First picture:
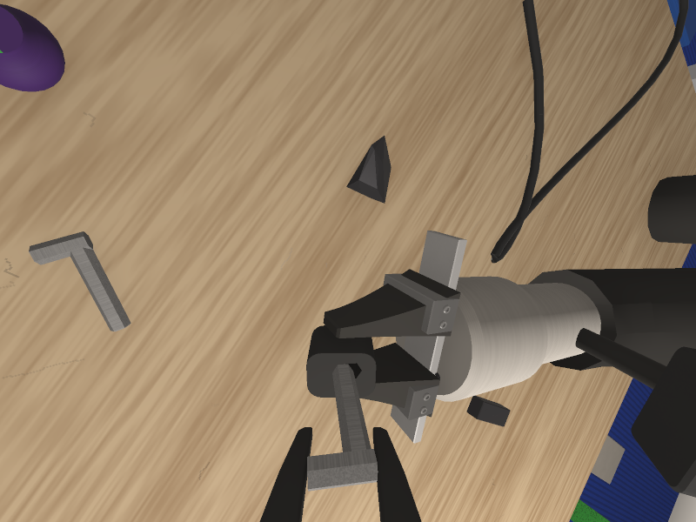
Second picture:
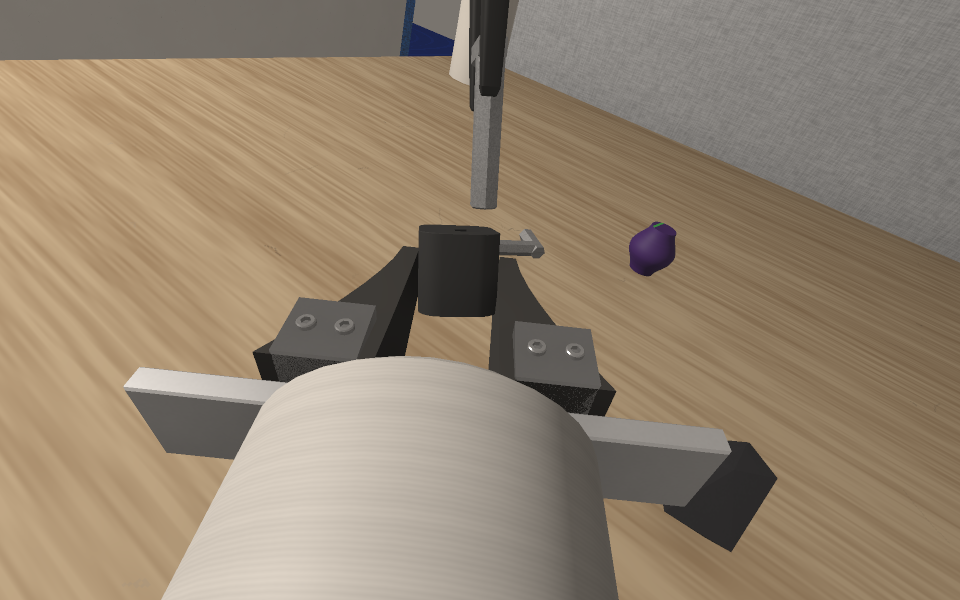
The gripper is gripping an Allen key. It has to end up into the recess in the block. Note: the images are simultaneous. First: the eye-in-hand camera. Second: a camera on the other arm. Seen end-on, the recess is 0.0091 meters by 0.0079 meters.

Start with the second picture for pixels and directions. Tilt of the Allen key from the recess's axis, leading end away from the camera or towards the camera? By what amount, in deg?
Away, 6.9 degrees
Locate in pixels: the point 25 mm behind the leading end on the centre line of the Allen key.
(487, 116)
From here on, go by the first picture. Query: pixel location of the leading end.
(342, 371)
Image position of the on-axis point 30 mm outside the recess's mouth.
(353, 427)
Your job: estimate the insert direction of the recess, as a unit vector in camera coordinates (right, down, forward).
[-0.01, -0.30, 0.95]
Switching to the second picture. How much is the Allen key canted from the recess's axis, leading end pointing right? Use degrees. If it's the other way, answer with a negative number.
-0.1
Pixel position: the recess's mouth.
(468, 230)
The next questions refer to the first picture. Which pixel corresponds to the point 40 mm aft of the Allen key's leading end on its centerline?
(359, 461)
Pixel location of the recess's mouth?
(351, 370)
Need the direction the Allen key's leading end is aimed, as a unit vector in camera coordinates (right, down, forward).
[-0.13, -0.31, 0.94]
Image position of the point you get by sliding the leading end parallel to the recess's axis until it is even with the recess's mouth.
(342, 361)
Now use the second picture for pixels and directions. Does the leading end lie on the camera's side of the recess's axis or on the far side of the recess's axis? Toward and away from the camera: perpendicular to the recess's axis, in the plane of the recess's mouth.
Far side
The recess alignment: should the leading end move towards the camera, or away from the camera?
Towards
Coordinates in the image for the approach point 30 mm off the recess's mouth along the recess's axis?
(472, 120)
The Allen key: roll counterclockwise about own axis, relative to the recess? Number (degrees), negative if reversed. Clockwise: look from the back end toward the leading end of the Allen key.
+0.4
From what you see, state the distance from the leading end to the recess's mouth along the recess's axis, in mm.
6.5 mm
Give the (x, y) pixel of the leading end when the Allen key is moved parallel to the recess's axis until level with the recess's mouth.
(482, 230)
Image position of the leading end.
(483, 207)
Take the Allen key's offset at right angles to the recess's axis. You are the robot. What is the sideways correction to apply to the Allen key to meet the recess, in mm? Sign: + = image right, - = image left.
-4.1 mm
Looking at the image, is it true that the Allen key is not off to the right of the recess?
No
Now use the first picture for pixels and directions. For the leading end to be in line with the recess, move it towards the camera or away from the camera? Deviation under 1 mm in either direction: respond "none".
Away
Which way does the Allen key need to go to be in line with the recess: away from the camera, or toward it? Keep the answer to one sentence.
It needs to go away from the camera.
